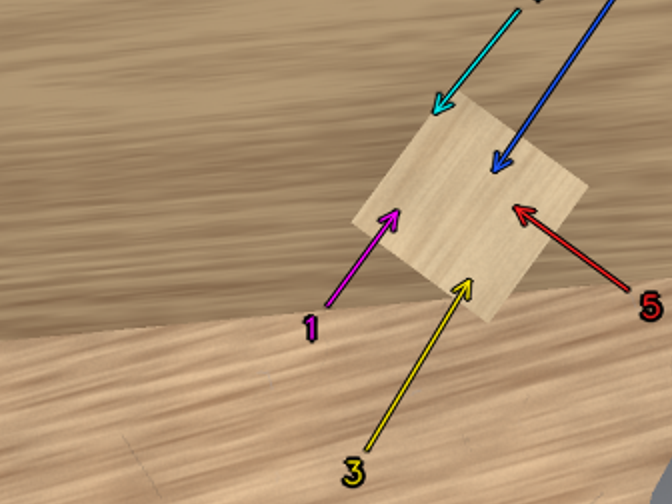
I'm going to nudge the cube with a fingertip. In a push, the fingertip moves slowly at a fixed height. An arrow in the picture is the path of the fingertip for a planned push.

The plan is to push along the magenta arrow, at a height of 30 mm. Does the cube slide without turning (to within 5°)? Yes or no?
No

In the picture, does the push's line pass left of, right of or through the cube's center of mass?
Left of it

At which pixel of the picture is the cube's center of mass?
[467, 207]

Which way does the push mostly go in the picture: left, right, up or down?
up
